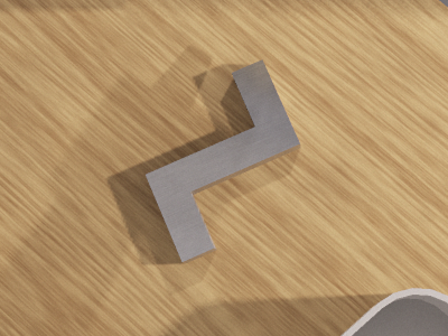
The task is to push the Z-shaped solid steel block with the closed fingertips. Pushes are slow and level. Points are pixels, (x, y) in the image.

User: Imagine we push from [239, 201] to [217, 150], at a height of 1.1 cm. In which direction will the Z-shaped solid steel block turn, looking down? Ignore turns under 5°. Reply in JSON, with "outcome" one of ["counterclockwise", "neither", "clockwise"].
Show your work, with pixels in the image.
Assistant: In the image, it goes mostly up.
The center of mass is at [224, 161].
The push's line passes through the center of mass.
Pushing up, through the center of mass, slides it with almost no turn.
Answer: {"outcome": "neither"}
